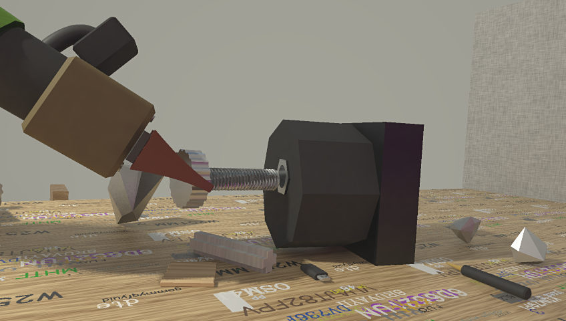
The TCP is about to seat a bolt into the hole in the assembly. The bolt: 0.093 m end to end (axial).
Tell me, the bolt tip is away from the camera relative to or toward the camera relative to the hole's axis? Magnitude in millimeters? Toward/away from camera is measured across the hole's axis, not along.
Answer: Can't tell exactly from this view: probably between 4.0 mm toward and 9.0 mm away. A closer look or another angle would help.
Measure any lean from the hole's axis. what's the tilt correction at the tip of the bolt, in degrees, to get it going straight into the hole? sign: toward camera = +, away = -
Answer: +18°
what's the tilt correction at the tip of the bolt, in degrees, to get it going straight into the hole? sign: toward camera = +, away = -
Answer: +18°
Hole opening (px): [281, 176]
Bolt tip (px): [274, 179]
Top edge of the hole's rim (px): [282, 165]
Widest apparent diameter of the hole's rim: 23 px
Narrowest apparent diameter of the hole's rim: 7 px
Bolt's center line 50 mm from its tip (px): [227, 179]
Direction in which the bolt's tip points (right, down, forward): [0.80, 0.04, 0.60]
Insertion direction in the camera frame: [0.95, 0.03, 0.32]
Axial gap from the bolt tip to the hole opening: 5.4 mm
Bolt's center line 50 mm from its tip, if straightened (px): [221, 178]
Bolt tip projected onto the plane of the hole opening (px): [279, 179]
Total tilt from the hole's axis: 18°
